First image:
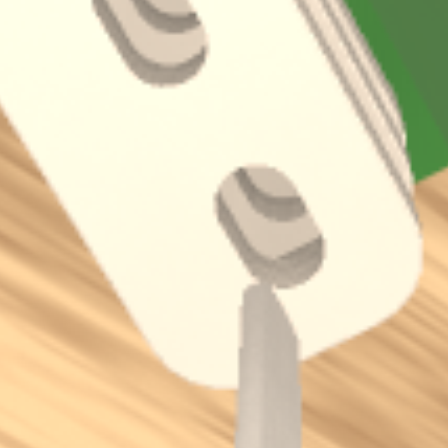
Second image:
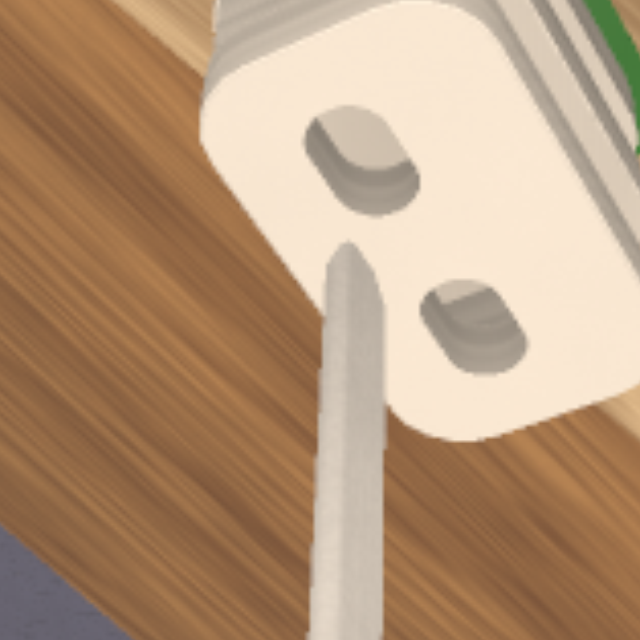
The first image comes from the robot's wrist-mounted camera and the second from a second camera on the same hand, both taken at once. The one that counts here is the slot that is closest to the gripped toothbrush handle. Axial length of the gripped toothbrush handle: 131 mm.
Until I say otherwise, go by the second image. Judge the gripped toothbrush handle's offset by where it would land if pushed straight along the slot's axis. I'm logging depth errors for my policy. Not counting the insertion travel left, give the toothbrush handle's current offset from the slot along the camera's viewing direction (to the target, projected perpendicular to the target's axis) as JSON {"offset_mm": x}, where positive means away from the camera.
{"offset_mm": -1}
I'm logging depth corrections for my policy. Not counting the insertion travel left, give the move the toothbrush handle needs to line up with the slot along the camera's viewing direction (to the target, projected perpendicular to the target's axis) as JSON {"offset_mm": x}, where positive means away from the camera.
{"offset_mm": 1}
